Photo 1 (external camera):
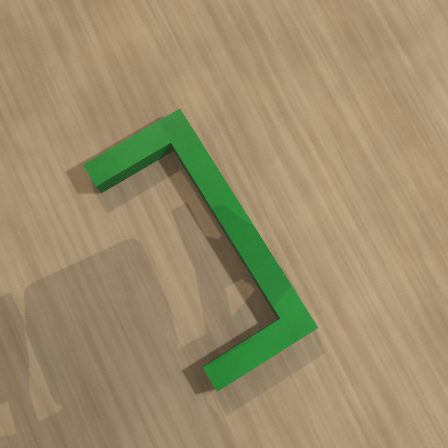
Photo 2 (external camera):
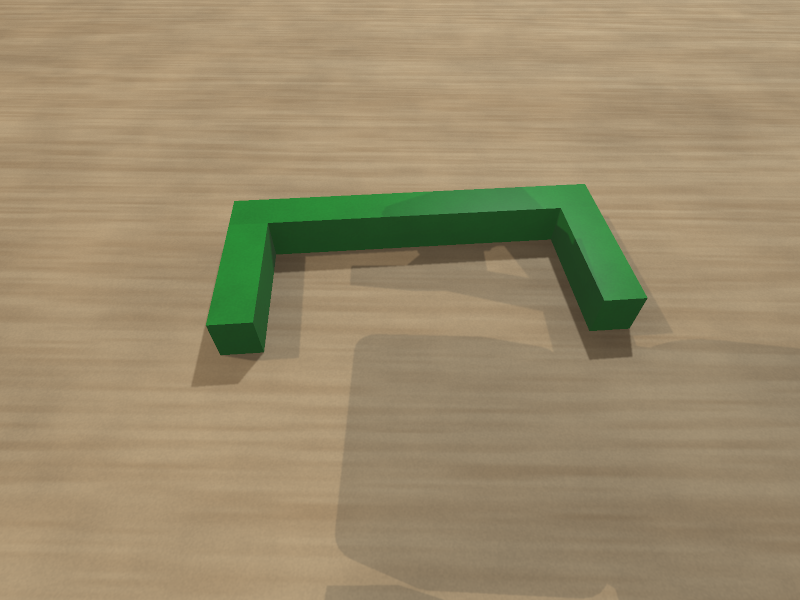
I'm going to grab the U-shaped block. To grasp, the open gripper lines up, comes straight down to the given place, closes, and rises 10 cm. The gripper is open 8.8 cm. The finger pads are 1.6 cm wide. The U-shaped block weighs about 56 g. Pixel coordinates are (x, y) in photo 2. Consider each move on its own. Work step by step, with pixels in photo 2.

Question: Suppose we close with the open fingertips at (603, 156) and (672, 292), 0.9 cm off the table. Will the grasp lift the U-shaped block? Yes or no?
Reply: Way in: clear.
Between the pads: nothing. They close 0.8 cm to the side of it.
Answer: No

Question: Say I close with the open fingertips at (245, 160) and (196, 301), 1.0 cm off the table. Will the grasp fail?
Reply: Way in: clear.
The fingers overlap it by 0.7 cm from their tips.
They only catch its edge, so the first finger pushes it aside.
Answer: Yes

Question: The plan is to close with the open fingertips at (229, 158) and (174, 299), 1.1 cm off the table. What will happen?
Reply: Way in: clear.
Between the pads: nothing. They close 0.4 cm to the side of it.
Answer: The fingers miss it, and close on air.

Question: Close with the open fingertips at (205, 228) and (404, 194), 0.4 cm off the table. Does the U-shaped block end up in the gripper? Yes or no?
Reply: Way in: clear.
The fingers overlap it by 1.3 cm from their tips.
They only catch its edge, so the first finger pushes it aside.
Answer: No

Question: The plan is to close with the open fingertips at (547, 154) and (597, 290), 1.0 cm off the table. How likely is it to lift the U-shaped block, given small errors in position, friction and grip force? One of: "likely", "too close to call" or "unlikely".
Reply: Way in: a finger hits the U-shaped block at (592, 278).
Answer: unlikely

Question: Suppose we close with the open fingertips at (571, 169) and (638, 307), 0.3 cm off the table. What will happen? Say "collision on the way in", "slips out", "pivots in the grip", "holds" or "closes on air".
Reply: Way in: a finger hits the U-shaped block at (632, 283).
Answer: collision on the way in
